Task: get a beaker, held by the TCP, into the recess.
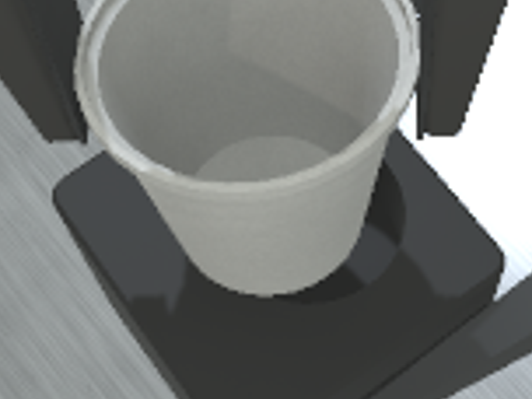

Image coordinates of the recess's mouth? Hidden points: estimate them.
(309, 214)
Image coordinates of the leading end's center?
(269, 211)
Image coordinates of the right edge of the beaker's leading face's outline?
(362, 200)
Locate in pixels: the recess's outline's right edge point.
(404, 203)
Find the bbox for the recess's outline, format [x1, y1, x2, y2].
[214, 130, 405, 303]
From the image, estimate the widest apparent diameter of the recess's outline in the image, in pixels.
191 px
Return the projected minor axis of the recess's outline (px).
172 px
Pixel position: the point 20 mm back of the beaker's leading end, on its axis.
(259, 139)
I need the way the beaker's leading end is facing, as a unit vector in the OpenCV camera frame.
[0.00, 0.33, 0.94]
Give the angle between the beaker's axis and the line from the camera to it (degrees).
30°
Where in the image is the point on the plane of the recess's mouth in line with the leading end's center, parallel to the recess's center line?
(272, 229)
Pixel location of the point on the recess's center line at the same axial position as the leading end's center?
(308, 195)
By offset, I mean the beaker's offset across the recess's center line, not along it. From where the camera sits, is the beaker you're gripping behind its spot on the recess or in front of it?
In front
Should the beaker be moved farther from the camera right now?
Yes
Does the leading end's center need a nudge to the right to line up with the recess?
yes
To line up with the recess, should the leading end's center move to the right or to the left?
right
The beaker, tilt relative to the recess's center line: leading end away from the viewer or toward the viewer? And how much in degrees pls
toward, 4°
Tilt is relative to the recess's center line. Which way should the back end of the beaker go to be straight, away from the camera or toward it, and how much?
Toward the camera, 4 degrees.
